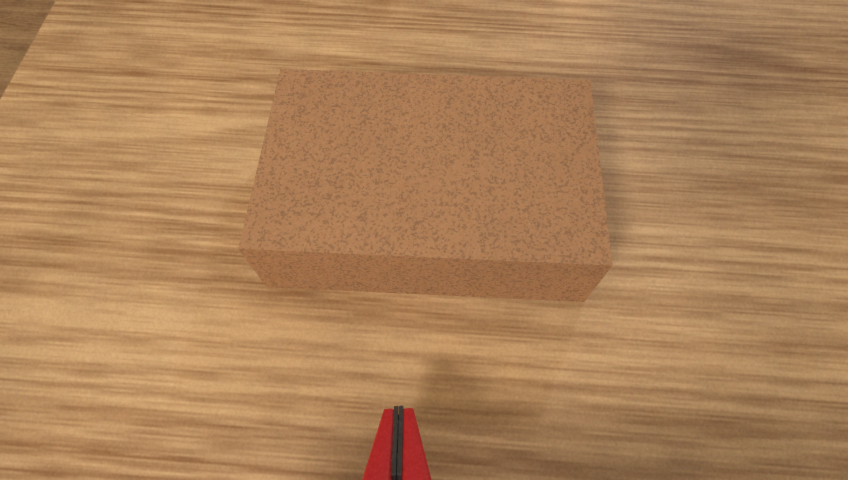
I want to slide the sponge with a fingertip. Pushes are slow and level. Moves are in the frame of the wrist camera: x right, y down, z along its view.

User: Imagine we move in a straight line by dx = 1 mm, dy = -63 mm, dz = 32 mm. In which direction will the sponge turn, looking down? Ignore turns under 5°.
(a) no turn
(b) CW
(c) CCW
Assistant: b

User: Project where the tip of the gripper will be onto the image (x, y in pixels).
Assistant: (409, 175)

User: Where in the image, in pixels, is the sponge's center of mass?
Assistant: (429, 183)

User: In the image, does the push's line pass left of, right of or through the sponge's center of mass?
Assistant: Left of it
